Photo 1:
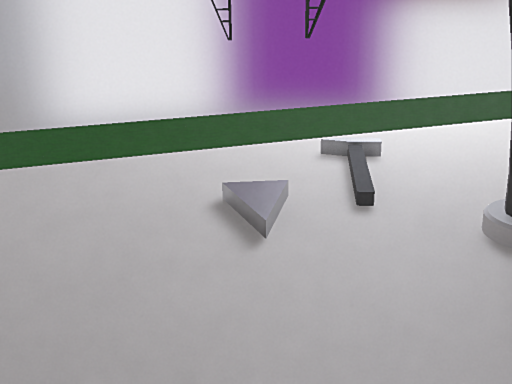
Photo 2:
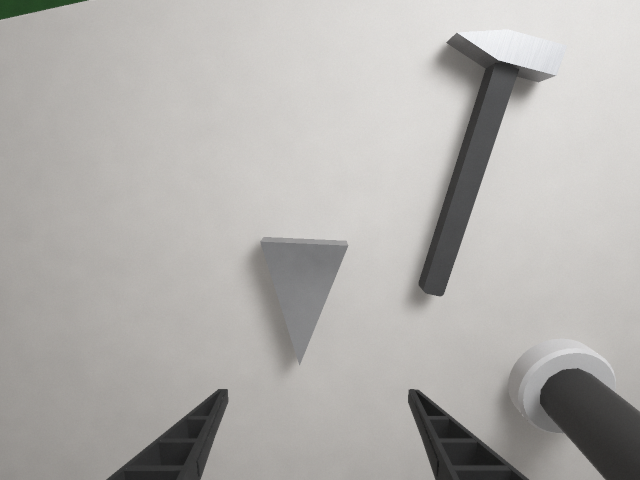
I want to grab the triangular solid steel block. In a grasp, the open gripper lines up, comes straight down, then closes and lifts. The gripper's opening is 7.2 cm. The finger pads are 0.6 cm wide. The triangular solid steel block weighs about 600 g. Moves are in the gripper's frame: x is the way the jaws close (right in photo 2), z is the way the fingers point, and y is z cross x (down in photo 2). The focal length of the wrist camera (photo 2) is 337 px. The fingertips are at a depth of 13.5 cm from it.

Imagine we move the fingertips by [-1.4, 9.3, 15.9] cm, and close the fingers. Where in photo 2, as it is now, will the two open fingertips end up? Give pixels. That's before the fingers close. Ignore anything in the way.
[264, 367] and [342, 367]

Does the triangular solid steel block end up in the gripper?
No

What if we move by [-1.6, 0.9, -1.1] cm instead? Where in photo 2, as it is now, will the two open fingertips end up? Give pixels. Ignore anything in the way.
[178, 436] and [370, 436]

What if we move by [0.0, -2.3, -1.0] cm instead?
[217, 358] and [418, 358]

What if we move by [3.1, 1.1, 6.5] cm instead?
[309, 337] and [430, 338]

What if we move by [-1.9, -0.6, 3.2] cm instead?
[205, 340] and [353, 340]

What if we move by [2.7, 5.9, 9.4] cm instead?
[306, 379] and [407, 379]

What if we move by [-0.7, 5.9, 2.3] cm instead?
[232, 466] and [375, 466]

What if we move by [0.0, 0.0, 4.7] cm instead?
[251, 337] and [385, 337]

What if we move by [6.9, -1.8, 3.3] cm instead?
[387, 316] and [535, 317]
